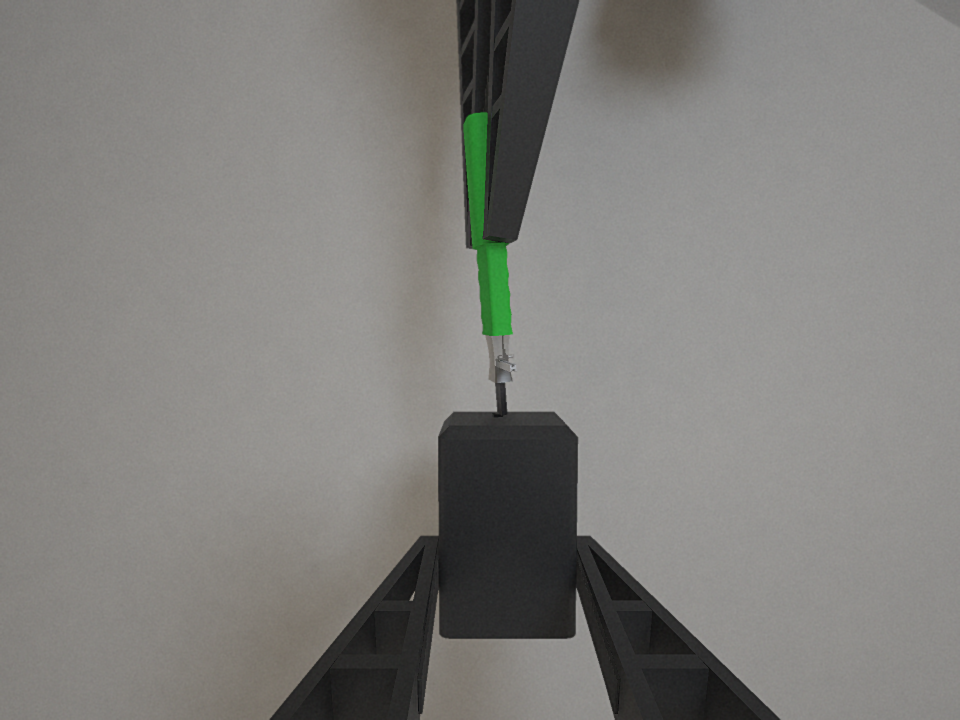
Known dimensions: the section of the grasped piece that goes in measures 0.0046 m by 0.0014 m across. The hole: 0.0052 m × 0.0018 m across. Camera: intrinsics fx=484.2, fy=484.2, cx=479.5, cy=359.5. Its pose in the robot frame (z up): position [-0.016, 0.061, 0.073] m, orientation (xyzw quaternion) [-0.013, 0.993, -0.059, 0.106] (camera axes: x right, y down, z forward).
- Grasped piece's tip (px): (502, 413)
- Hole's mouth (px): (497, 415)
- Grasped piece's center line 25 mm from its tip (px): (494, 300)
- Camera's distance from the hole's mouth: 10.8 cm
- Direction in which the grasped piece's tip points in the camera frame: [0.08, 0.99, 0.10]
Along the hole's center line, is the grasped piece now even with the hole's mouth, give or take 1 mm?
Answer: Yes
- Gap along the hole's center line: 0.2 mm
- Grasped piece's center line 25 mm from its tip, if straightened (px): (503, 300)
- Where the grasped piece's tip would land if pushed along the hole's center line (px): (502, 414)
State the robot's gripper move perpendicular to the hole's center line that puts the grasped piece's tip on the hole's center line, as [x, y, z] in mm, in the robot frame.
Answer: [0.9, 0.2, 1.1]
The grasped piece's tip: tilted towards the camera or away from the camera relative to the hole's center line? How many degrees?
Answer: 2° away
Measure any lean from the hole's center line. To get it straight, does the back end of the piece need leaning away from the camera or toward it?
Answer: Away from the camera
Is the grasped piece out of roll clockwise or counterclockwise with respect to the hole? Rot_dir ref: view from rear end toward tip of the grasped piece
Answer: Counterclockwise
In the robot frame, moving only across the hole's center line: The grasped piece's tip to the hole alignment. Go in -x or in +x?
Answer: +x
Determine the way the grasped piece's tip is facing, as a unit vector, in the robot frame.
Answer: [-0.07, 0.97, -0.23]
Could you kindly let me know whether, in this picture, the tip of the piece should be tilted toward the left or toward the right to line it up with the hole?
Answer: The tip should be tilted toward the left.
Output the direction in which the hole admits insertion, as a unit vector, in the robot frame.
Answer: [0.00, 0.98, -0.18]
